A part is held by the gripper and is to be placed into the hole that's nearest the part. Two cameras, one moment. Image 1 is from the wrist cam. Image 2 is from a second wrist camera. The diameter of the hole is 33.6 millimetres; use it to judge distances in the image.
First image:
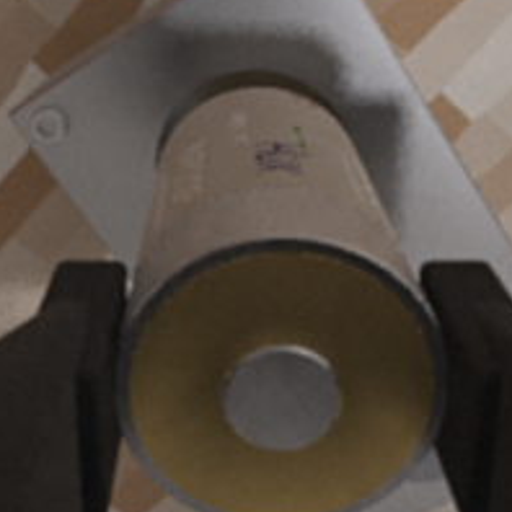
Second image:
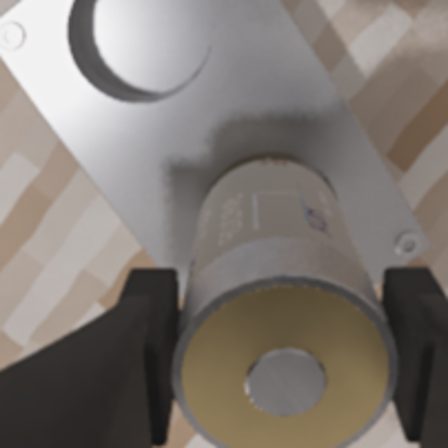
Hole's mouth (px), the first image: (254, 167)
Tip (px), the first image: (258, 187)
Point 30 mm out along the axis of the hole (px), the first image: (247, 235)
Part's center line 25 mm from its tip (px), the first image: (265, 248)
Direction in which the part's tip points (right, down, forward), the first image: [0.00, -0.31, 0.95]
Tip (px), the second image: (270, 229)
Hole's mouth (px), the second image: (271, 220)
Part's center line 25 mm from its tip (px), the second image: (275, 275)
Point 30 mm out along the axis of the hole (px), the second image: (286, 270)
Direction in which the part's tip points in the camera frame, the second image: [0.00, -0.31, 0.95]
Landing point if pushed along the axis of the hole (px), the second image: (267, 217)
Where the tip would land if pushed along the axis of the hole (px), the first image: (259, 170)
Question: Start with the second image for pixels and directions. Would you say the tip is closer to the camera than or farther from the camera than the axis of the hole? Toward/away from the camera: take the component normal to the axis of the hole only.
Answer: Closer
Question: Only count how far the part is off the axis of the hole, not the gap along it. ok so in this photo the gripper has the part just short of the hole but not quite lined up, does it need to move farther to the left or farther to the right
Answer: farther to the right
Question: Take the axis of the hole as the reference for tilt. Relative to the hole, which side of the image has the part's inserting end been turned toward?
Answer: Right
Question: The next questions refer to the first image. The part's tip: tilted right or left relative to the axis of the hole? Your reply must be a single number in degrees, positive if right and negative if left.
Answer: -4
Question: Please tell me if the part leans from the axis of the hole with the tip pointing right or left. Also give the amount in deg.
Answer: 4° left
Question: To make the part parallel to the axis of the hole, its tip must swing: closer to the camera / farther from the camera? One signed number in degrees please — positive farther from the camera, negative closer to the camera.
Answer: 0
